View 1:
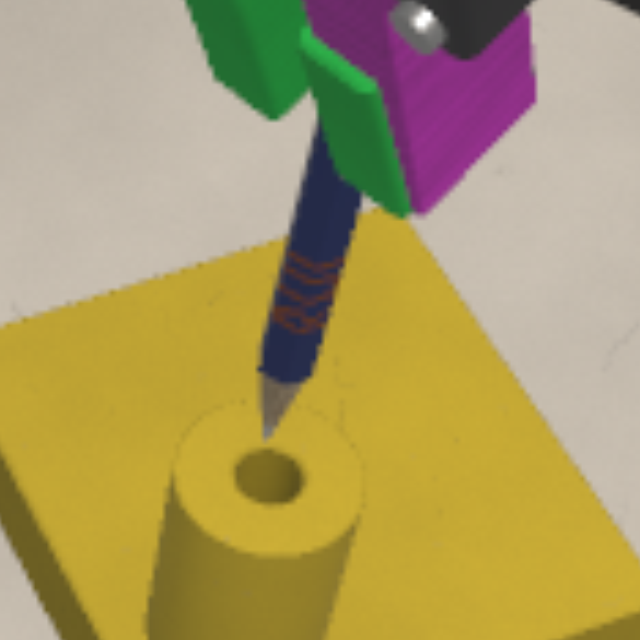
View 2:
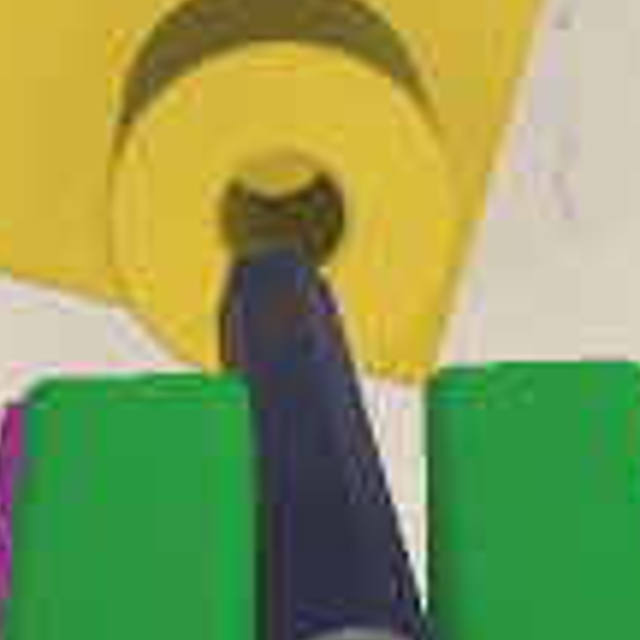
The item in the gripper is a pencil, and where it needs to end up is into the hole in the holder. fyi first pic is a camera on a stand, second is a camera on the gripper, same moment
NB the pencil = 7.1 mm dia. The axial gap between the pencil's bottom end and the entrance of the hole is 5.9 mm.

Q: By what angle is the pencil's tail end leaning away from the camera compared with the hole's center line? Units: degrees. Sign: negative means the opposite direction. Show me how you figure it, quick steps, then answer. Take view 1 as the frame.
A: If it were straight, the pencil would be seen about 38° from end-on
It's seen about 37° from end-on
Its tail end leans 38 - 37 = 1° towards the camera, so its leading end points away from the camera
So: -1
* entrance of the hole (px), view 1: [269, 474]
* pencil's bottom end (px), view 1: [265, 439]
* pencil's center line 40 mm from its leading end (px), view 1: [323, 219]
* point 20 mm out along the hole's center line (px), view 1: [293, 370]
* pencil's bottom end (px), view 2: [262, 245]
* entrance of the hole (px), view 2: [282, 218]
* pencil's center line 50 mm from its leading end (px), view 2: [307, 474]
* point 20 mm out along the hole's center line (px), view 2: [289, 290]
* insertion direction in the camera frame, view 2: [-0.02, -0.11, 0.99]
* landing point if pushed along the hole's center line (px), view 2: [260, 225]
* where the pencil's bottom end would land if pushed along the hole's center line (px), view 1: [258, 468]
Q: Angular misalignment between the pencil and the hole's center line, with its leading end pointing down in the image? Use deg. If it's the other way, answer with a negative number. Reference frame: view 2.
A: 0
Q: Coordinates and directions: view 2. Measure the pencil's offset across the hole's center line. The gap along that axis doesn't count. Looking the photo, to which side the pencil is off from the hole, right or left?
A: Left
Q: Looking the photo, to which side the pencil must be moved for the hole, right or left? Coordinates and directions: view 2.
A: Right
